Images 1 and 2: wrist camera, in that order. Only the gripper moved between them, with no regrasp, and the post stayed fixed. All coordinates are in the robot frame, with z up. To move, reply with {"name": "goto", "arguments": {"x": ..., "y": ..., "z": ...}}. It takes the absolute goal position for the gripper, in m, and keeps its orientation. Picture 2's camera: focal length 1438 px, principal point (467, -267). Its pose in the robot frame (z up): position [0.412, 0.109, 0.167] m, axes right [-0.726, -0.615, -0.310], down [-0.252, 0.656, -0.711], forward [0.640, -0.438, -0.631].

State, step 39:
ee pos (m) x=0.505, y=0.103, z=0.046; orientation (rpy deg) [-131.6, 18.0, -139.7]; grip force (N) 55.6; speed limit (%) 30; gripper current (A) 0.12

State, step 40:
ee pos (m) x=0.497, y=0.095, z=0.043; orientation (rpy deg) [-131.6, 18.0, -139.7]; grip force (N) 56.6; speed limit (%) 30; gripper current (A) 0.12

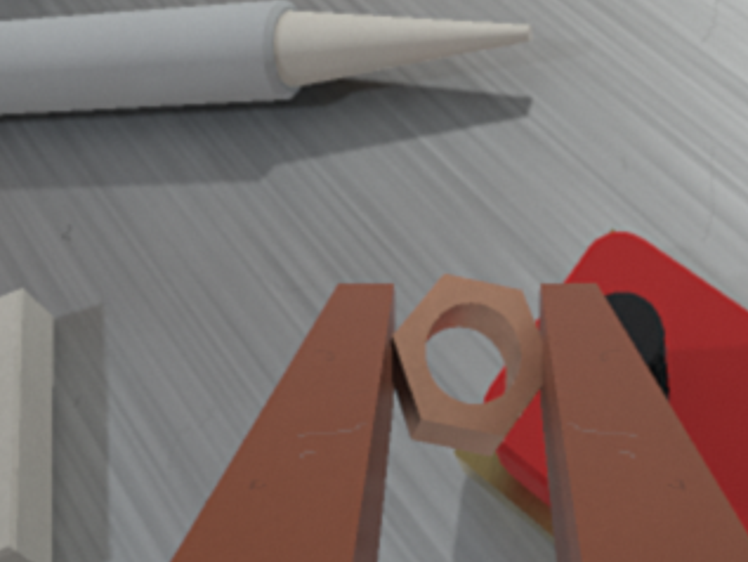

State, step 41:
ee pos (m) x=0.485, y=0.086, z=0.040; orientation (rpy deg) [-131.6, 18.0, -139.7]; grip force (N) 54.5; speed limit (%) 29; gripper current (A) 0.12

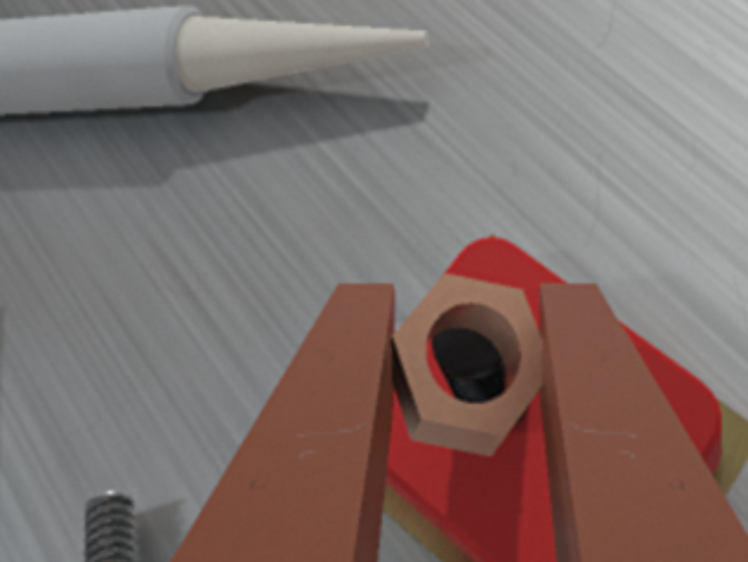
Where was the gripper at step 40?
x=0.497, y=0.095, z=0.043
